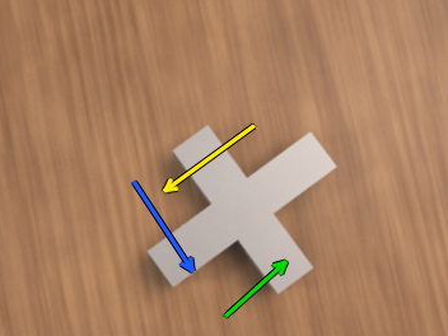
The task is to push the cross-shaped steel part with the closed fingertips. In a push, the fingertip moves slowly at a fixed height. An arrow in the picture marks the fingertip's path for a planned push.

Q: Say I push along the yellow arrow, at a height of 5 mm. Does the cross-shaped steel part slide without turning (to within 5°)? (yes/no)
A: no
